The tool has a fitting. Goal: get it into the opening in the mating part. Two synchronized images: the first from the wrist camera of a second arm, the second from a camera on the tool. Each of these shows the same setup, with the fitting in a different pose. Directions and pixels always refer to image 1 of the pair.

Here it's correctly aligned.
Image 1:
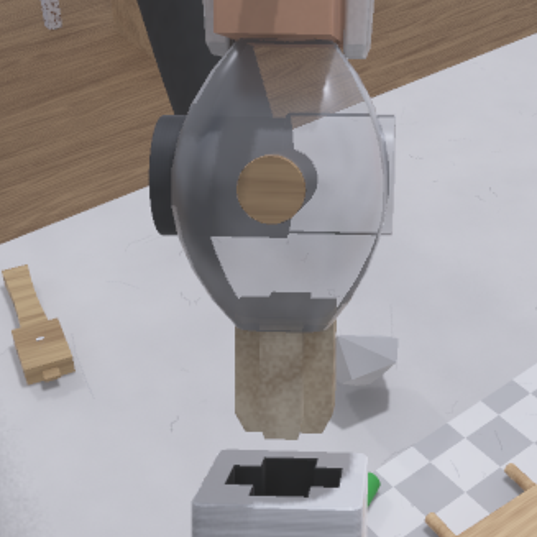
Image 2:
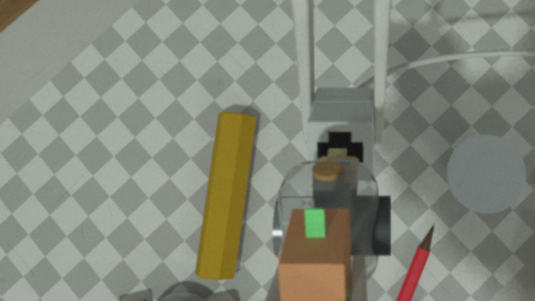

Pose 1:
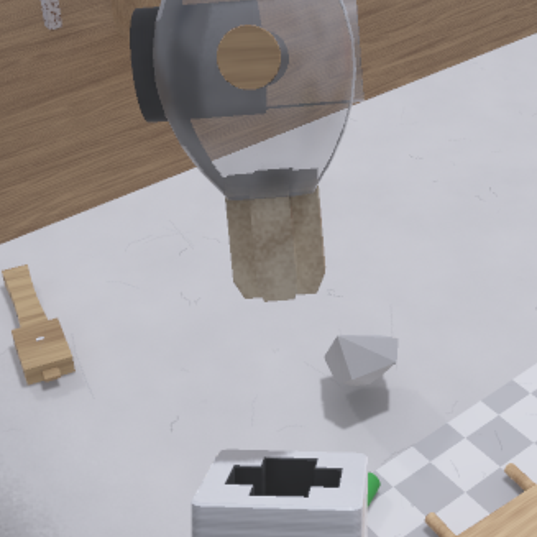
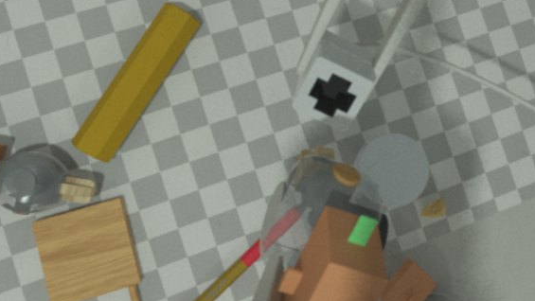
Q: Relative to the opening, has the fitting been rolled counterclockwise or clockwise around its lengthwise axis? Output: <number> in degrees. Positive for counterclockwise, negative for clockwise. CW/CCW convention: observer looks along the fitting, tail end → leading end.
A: +3
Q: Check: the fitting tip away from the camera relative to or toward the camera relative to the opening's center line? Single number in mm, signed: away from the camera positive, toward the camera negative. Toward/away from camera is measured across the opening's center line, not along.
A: +15
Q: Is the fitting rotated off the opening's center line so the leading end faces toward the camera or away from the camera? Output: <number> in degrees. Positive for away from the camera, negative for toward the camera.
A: +2
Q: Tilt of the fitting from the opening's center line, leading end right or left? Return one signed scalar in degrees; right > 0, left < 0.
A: +6
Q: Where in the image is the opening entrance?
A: [285, 476]
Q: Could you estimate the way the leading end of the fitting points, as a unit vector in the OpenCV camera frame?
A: [0.08, 0.98, 0.16]

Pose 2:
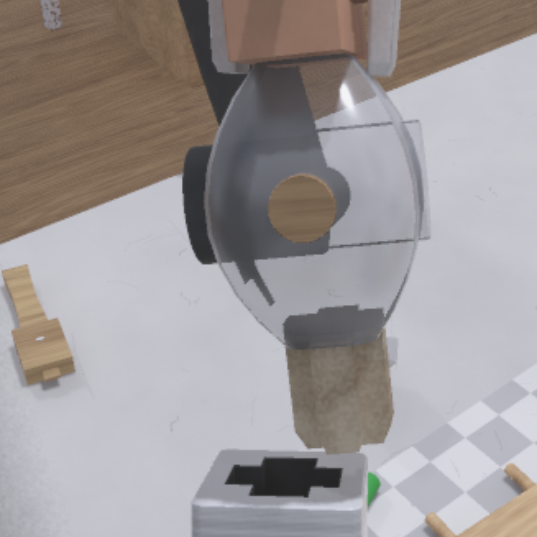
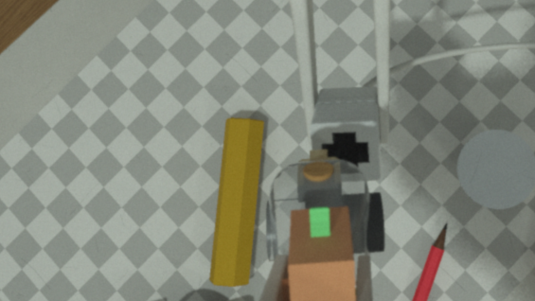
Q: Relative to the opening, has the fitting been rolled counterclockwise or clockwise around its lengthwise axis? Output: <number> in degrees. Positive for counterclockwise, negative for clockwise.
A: -3
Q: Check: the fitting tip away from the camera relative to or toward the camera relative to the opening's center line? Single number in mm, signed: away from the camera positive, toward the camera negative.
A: 0
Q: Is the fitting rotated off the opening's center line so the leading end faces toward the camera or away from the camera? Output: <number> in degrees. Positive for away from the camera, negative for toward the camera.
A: -1
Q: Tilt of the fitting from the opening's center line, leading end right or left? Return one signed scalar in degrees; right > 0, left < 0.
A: +7
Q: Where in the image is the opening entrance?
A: [285, 476]
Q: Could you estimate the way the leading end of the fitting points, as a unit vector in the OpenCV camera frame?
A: [0.10, 0.99, 0.12]

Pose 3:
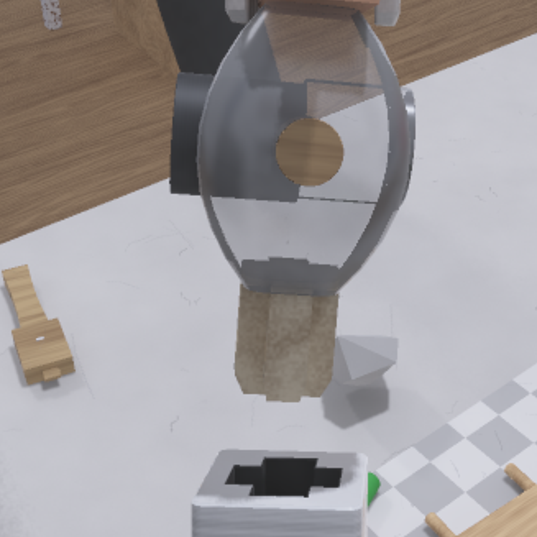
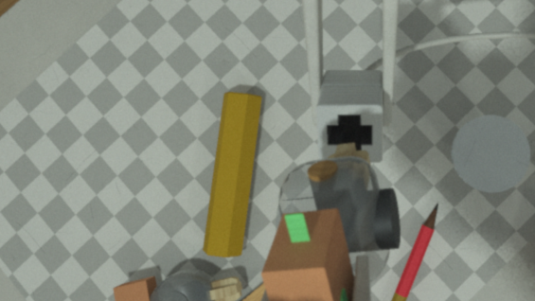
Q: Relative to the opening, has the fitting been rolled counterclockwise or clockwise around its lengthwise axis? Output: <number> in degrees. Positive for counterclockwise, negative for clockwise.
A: +9
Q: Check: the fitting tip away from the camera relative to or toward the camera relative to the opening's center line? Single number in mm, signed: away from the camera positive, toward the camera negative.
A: +2
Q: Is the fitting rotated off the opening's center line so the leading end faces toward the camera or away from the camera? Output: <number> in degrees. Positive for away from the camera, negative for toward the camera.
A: 0
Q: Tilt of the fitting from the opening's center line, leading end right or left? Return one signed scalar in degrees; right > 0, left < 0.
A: -4
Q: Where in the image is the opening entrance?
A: [285, 476]
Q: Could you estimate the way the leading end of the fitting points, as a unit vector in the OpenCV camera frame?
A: [-0.09, 0.99, 0.12]
